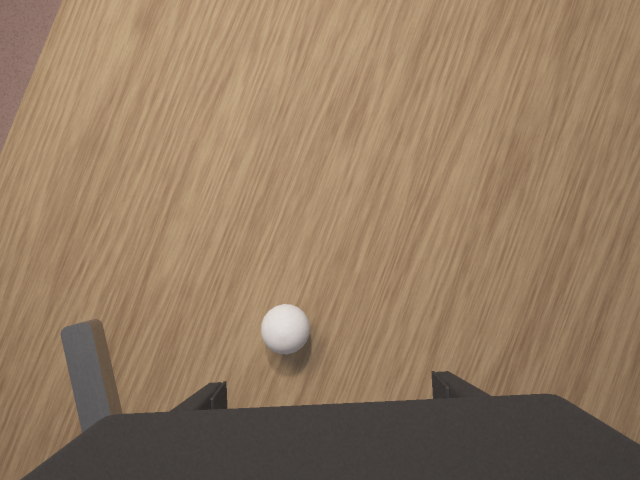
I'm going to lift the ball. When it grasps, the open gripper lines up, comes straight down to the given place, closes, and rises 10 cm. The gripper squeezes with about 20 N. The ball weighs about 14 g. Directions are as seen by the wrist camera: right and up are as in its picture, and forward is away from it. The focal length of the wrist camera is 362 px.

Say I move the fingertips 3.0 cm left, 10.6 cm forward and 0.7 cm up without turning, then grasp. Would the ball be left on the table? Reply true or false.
false

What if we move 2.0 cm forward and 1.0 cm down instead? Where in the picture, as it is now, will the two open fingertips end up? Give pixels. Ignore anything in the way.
(237, 398) and (419, 389)

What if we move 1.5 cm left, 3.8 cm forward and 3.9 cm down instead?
(217, 435) and (381, 427)

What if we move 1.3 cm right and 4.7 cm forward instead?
(270, 359) and (428, 351)

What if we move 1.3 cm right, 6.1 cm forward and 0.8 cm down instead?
(274, 364) and (421, 357)

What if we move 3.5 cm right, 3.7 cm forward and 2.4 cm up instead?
(309, 320) and (474, 312)

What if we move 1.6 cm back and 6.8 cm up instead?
(217, 237) and (444, 226)

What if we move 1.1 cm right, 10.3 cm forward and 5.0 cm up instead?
(279, 263) and (403, 257)
